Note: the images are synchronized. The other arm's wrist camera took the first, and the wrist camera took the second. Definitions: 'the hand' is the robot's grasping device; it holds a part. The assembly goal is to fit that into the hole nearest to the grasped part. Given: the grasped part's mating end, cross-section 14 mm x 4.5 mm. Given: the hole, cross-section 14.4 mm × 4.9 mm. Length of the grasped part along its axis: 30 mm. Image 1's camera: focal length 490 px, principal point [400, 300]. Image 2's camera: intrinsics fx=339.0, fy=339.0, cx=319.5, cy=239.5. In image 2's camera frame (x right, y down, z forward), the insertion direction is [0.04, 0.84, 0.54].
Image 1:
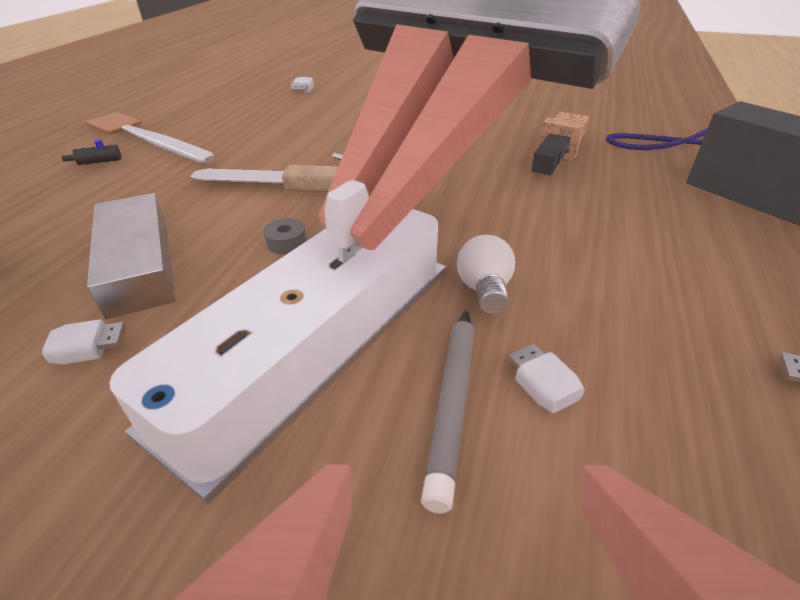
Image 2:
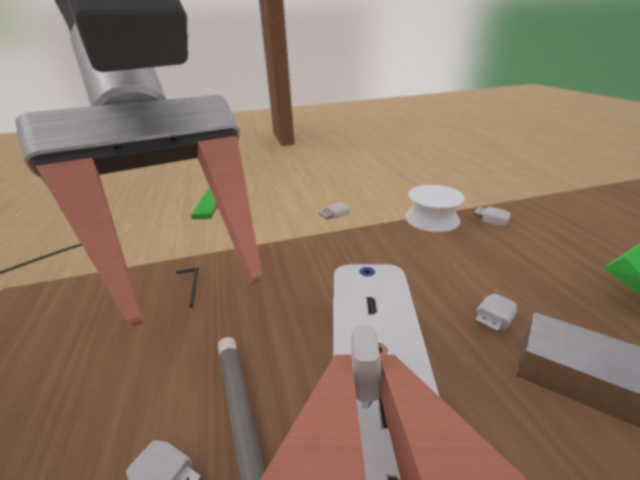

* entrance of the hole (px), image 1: [340, 260]
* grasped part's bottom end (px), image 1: [349, 253]
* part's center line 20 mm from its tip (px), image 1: [347, 212]
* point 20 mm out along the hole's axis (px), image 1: [336, 222]
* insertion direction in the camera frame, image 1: [0.01, 0.76, 0.65]
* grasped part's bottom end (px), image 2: [366, 392]
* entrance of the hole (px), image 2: [386, 411]
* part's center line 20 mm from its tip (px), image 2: [365, 360]
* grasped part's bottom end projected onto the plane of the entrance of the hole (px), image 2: [365, 404]
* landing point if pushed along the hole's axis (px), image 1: [351, 269]

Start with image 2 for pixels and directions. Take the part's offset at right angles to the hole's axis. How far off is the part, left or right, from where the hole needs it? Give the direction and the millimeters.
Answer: 9 mm left

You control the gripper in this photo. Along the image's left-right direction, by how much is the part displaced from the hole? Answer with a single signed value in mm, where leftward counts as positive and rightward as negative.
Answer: +9 mm

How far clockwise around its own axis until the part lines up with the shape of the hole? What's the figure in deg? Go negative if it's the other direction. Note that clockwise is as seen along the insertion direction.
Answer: 0

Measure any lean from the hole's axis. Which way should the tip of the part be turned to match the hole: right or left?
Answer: Left

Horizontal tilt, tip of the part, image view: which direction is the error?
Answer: Right

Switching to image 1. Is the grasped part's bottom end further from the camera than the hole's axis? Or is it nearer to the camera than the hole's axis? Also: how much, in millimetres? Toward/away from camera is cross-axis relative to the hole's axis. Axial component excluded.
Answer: 8 mm nearer

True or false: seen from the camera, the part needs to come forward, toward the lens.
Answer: False
